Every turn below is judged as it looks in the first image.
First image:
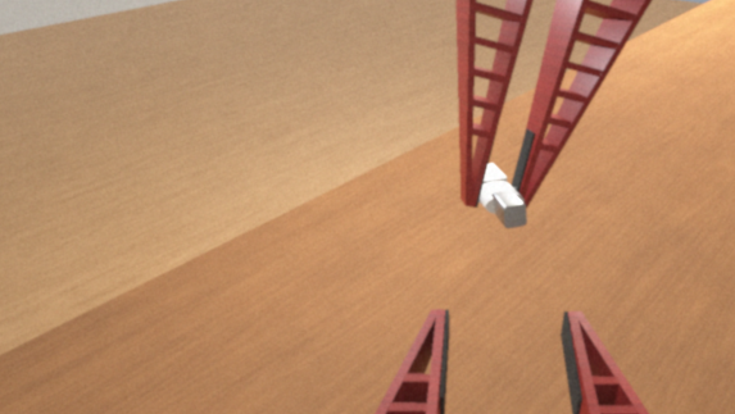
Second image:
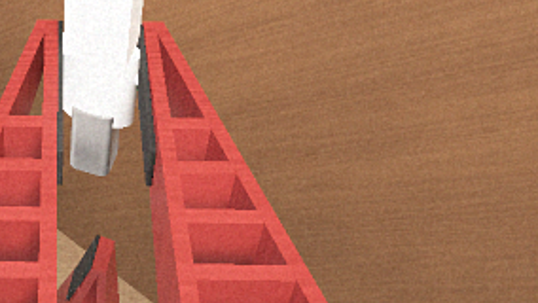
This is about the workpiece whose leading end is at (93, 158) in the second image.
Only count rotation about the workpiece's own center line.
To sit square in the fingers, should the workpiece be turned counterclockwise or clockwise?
clockwise

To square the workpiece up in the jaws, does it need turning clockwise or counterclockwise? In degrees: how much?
clockwise, 19.9°
